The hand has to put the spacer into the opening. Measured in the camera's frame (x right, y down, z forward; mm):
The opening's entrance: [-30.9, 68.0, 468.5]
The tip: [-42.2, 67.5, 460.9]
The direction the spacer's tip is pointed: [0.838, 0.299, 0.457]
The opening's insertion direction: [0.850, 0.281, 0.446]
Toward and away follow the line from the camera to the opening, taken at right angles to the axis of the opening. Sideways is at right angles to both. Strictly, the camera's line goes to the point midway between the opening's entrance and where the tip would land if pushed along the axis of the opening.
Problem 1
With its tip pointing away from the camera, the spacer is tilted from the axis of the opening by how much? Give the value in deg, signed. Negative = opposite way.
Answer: +0.9
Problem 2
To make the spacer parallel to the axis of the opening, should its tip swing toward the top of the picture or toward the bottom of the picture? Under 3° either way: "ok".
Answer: ok
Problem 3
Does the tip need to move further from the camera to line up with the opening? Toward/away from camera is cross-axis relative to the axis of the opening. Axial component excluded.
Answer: yes
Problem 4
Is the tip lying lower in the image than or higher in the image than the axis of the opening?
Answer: lower
